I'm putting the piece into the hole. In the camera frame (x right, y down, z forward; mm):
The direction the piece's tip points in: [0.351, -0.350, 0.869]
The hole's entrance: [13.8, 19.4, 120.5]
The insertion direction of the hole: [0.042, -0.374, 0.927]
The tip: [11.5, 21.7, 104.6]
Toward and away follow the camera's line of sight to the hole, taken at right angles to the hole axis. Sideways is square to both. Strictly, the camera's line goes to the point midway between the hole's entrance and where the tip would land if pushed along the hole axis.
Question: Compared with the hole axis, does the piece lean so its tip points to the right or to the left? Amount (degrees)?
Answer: right, 18 degrees
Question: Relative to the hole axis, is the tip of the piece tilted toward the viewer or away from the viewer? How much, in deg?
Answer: away, 3 degrees
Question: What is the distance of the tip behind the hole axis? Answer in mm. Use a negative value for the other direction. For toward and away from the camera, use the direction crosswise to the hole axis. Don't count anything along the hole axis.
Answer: -4.0
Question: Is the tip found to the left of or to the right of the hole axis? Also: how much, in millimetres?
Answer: left, 1.1 mm
